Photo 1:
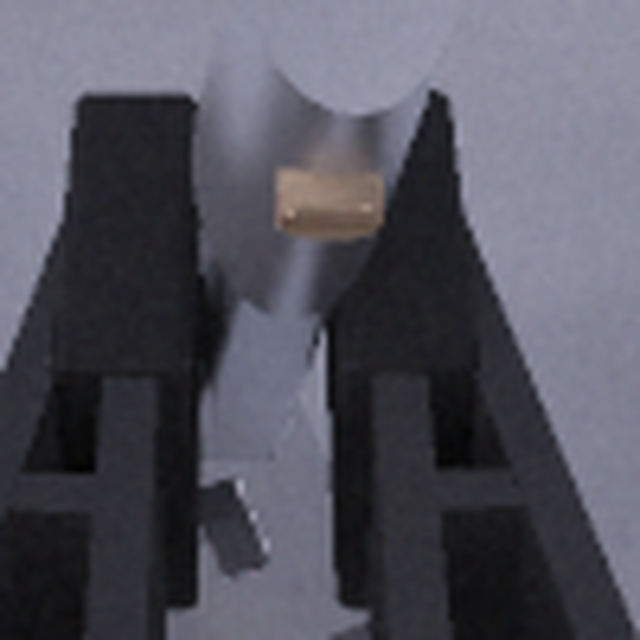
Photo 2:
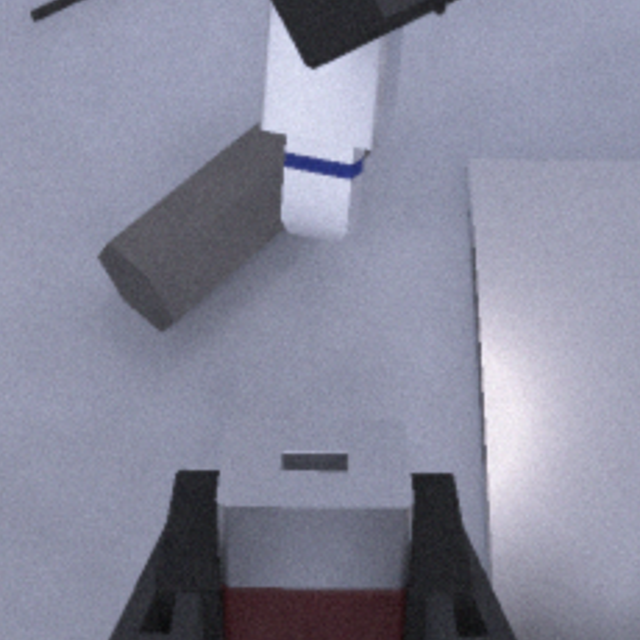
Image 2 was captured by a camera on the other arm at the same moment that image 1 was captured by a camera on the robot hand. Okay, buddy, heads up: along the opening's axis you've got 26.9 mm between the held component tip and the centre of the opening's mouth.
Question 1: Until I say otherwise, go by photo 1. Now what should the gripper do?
Tilt the held component's back end 6° to the left, pivoting on its tip. Roll it 22° anticlockwise, as seen from its back end. Then push it straight in.
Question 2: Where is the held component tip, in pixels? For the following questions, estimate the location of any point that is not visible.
(220, 410)
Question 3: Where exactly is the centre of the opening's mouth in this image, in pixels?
(229, 526)
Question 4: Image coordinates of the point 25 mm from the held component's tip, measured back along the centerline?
(257, 276)
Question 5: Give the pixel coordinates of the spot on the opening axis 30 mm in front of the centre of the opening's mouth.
(219, 394)
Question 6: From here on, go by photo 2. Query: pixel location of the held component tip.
(318, 234)
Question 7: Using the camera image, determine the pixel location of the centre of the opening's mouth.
(315, 460)
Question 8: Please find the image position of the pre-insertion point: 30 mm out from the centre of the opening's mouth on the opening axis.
(318, 205)
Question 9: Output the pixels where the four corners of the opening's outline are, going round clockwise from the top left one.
(282, 451), (347, 452), (348, 470), (282, 469)
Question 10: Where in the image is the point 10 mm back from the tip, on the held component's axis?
(326, 135)
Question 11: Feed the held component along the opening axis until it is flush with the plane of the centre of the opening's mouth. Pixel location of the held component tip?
(315, 461)
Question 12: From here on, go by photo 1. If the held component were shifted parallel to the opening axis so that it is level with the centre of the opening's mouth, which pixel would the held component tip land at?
(229, 527)
